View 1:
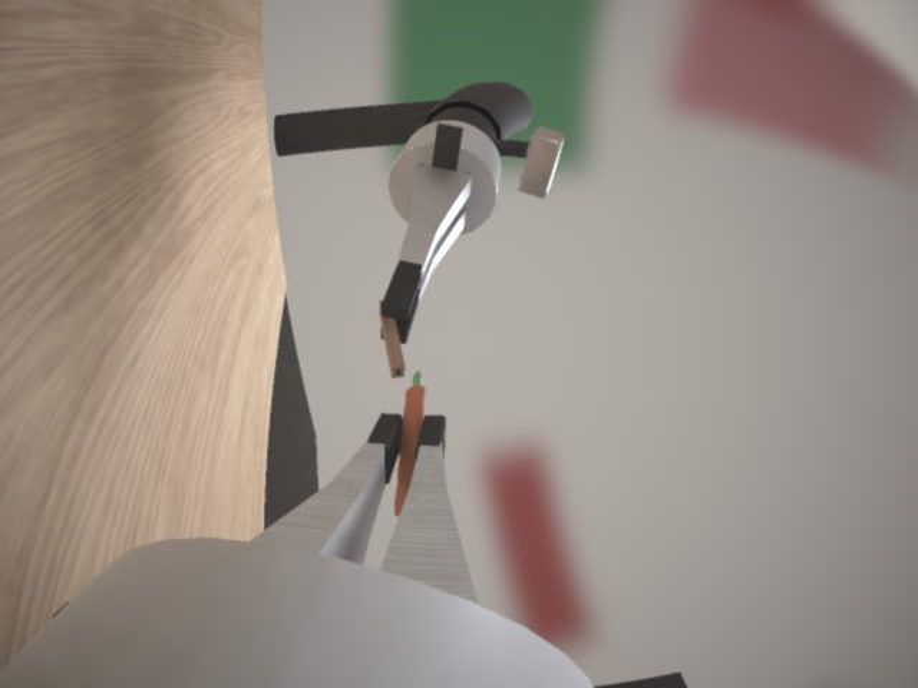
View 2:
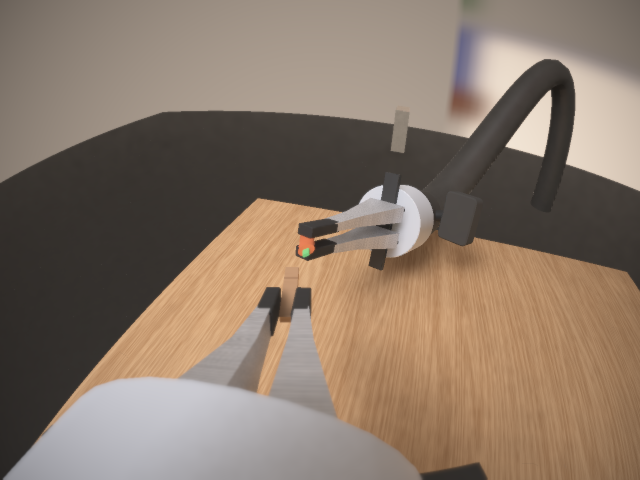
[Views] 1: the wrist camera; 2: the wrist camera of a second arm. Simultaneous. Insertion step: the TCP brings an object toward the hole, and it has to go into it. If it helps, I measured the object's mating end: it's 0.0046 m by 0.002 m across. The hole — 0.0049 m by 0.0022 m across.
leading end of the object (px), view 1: [417, 374]
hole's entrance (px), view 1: [398, 372]
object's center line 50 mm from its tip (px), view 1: [407, 489]
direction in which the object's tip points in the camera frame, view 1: [0.02, -0.77, 0.63]
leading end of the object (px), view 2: [305, 255]
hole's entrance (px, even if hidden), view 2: [292, 270]
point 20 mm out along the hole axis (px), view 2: [294, 251]
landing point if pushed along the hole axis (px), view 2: [305, 262]
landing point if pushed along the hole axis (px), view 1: [413, 358]
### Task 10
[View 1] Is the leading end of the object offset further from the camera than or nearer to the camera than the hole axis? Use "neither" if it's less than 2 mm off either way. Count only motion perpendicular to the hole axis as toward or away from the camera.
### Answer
nearer
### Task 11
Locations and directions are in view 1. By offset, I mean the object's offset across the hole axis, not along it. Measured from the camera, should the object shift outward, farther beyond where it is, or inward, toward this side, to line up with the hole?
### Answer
Outward
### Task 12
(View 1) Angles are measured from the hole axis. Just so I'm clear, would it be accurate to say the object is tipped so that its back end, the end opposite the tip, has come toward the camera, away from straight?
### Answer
Yes
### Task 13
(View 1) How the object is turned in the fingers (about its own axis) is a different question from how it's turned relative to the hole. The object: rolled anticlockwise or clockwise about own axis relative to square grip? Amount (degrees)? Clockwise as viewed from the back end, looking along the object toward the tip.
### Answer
Can't tell exactly from this view: somewhere between 53.0 deg clockwise and 21.0 deg clockwise. I'd look again from closer, or from another side.
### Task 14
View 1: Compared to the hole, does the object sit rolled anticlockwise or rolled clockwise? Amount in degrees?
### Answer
Can't tell exactly from this view: somewhere between 32.0 deg clockwise and 0.0 deg. I'd look again from closer, or from another side.
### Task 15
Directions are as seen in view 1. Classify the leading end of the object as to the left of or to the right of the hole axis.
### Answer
right
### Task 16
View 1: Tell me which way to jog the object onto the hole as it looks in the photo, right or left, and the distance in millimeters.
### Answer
Left, 7.6 millimeters
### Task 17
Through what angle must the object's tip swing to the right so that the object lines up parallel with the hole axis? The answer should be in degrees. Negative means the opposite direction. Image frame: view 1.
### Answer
-15.7
